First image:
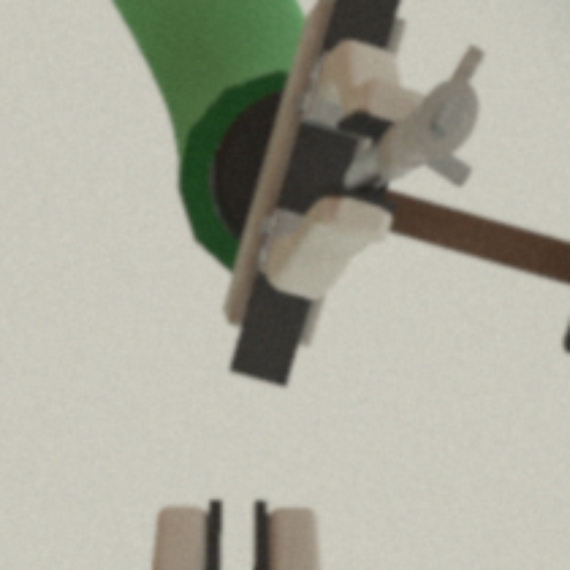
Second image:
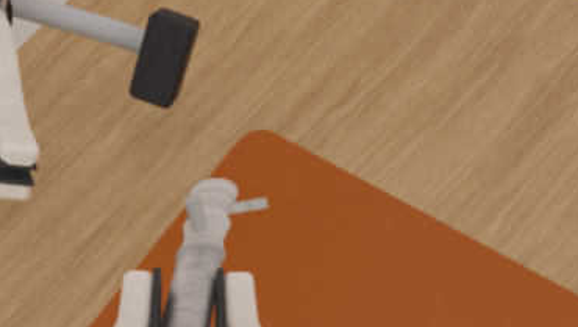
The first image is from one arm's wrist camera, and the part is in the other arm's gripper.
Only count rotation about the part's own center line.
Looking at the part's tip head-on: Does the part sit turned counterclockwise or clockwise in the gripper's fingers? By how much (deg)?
clockwise, 16°
